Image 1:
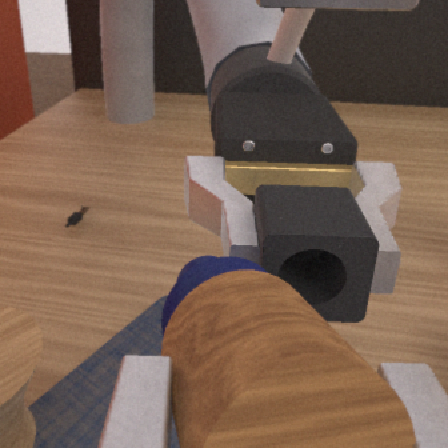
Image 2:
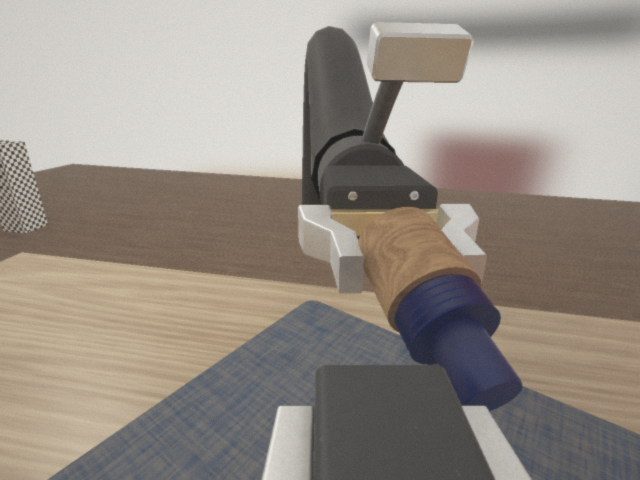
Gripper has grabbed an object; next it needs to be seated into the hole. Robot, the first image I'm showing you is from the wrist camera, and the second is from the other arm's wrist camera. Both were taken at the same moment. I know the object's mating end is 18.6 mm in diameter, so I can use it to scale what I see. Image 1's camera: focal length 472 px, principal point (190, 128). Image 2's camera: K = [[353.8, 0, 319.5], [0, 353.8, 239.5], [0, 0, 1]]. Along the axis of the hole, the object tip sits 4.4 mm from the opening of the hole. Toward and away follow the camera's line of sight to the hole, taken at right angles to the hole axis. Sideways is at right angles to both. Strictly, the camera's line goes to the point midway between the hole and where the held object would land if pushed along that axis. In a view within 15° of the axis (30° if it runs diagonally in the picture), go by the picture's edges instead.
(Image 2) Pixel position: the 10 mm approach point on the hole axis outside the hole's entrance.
(377, 382)

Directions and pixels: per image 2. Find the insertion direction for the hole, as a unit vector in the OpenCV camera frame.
[0.00, 0.37, -0.93]

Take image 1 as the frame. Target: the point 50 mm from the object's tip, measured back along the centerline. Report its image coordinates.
(260, 384)

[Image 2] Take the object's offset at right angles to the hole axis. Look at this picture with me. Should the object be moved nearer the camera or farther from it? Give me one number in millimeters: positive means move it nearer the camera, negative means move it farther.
+13.3 mm

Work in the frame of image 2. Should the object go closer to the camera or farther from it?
Closer

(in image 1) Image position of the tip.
(205, 284)

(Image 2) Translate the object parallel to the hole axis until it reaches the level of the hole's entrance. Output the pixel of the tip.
(501, 411)

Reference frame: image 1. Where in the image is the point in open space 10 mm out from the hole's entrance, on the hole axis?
(318, 300)

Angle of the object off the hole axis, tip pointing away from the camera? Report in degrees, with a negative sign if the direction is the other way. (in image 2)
+21.4

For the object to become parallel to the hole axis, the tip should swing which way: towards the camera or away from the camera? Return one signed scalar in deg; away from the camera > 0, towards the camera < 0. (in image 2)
-21.4

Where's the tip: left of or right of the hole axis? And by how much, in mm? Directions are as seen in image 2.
Right, 30.0 mm

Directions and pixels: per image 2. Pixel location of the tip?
(493, 398)

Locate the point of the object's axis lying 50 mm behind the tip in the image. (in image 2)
(418, 277)

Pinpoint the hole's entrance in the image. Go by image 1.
(311, 277)

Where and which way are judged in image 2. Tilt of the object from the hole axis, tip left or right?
Right

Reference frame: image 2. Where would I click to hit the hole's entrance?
(382, 409)

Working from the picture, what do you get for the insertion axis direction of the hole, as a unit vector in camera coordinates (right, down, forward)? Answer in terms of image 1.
[0.05, -0.37, 0.93]

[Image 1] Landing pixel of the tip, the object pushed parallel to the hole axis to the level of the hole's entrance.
(205, 274)

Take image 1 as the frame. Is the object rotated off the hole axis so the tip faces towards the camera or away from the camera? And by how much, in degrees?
Away, 15.3°
